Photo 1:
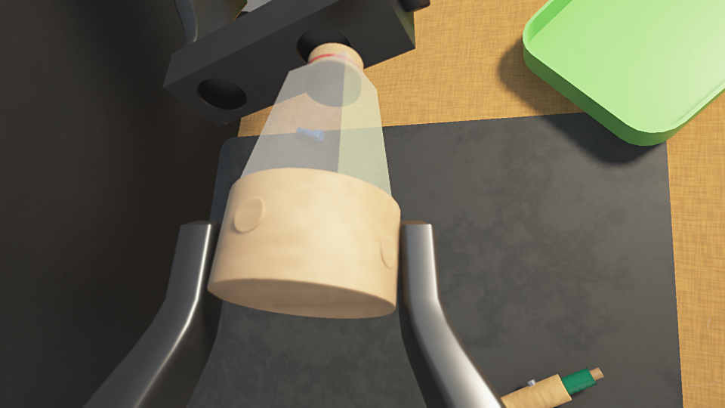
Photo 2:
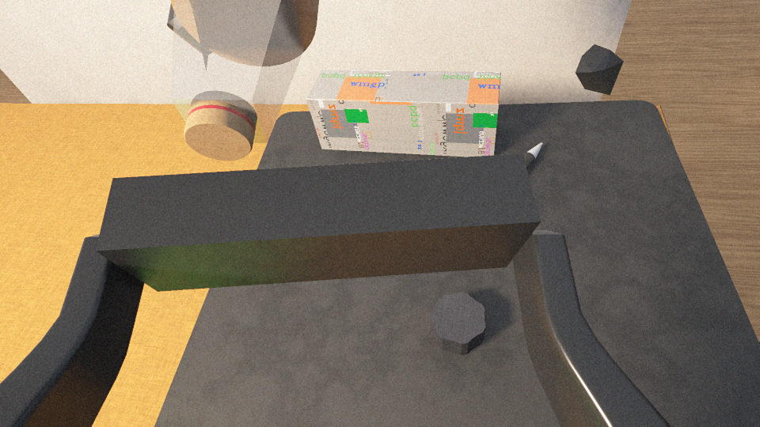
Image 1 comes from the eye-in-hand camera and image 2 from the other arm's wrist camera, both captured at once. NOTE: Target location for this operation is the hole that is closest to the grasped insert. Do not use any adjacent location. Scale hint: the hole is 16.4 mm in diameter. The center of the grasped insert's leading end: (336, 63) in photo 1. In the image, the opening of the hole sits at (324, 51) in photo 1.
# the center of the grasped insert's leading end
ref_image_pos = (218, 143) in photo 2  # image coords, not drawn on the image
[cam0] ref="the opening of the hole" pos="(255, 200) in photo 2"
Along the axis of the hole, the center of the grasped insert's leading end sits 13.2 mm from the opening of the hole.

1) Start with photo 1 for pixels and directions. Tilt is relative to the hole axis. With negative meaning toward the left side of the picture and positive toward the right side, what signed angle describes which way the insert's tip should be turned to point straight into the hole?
-3.6°
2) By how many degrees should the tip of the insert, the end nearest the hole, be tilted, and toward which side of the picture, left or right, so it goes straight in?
3.6° to the left
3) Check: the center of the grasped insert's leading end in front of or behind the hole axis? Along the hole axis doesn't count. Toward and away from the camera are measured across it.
in front
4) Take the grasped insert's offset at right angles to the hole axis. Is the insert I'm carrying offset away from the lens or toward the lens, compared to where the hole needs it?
It's offset toward the lens.
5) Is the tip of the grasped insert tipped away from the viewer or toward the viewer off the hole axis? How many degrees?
2.7° toward
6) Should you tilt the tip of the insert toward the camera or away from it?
away
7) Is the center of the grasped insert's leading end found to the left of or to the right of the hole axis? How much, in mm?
3.7 mm right
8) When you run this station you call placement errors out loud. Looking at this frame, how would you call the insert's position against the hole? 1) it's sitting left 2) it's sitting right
2
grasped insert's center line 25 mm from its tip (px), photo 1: (325, 139)
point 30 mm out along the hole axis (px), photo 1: (318, 130)
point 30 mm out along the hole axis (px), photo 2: (261, 100)
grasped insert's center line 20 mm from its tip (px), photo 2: (231, 79)
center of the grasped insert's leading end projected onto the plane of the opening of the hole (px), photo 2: (212, 192)
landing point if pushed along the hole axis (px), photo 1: (337, 29)
